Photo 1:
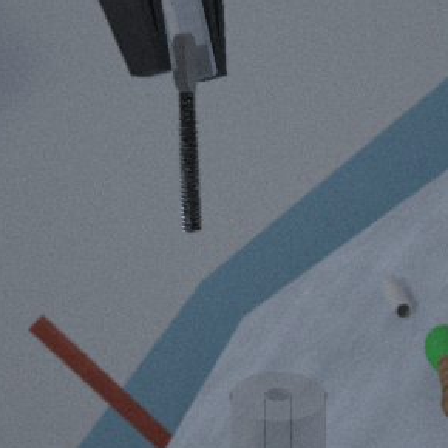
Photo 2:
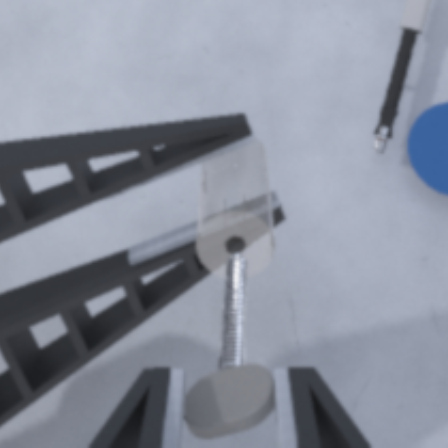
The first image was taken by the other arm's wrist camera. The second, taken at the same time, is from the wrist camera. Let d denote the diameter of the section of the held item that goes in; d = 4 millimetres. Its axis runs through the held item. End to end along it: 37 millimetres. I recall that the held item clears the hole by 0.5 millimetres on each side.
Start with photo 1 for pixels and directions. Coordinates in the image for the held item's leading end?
(192,231)
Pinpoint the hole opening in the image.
(278,394)
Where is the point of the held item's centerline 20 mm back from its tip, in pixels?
(187,125)
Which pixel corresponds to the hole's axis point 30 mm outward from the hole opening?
(278,236)
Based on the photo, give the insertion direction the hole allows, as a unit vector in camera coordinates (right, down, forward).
[0.00, 0.99, 0.11]
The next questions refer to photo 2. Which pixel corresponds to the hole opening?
(235,245)
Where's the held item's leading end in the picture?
(237,262)
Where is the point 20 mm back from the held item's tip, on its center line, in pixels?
(232,342)
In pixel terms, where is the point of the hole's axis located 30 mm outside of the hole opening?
(236,342)
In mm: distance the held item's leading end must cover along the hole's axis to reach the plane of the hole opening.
29.6 mm
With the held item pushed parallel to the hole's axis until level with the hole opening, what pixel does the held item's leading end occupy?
(235,177)
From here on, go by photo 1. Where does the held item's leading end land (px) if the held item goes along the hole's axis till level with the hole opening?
(194,379)
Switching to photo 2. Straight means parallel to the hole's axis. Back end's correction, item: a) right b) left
a
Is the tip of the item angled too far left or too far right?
Too far right
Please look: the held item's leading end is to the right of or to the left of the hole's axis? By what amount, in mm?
0.2 mm right
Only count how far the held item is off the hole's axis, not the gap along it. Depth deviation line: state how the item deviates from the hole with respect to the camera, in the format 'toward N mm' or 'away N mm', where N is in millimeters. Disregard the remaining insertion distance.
toward 17.4 mm
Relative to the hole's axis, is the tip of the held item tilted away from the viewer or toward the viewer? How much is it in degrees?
0°
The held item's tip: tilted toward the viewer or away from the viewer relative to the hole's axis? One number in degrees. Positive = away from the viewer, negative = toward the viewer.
0
